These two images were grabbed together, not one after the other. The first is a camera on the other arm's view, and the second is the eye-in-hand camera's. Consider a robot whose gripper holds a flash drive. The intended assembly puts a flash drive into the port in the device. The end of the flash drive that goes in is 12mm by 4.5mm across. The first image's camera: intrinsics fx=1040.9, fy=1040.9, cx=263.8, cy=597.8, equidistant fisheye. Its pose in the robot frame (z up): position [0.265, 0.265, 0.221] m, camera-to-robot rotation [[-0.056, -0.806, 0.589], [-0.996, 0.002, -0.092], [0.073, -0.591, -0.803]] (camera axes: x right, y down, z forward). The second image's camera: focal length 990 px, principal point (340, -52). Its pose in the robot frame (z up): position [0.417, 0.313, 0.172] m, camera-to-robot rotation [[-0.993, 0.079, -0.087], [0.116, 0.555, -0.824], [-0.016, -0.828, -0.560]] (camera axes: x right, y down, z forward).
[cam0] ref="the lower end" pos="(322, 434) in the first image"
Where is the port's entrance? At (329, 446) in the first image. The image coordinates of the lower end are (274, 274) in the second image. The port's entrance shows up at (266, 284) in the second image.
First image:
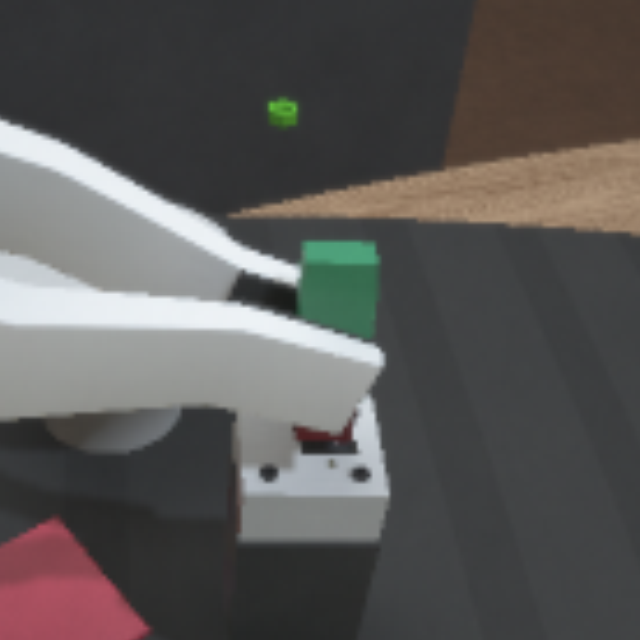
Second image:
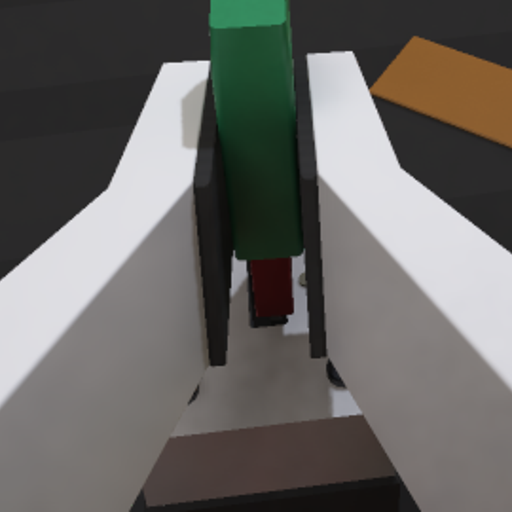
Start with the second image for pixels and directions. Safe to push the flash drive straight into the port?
No. Tilt the flash drive's upper end 2 degrees further from the camera, pivoting on its lower end. Twist it 2 degrees anticlockwise, as seen from its upper end. Shift the flash drive 1.1 mm to the left and 2.2 mm further from the camera. Then slide it straight in.
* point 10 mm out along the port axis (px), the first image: (335, 412)
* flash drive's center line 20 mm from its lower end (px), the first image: (329, 361)
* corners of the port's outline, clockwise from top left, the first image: (299, 438), (356, 439), (358, 455), (301, 454)
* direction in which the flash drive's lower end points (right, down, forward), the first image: [-0.03, 0.59, 0.80]
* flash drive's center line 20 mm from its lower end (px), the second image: (264, 164)
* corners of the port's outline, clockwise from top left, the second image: (245, 248), (281, 244), (288, 324), (249, 328)
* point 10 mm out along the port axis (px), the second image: (261, 232)
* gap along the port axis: 4.7 mm
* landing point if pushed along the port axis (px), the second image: (276, 298)
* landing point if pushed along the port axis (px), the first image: (319, 450)

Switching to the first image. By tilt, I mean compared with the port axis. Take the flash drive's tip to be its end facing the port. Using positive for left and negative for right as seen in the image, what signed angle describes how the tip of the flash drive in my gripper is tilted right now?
-2°
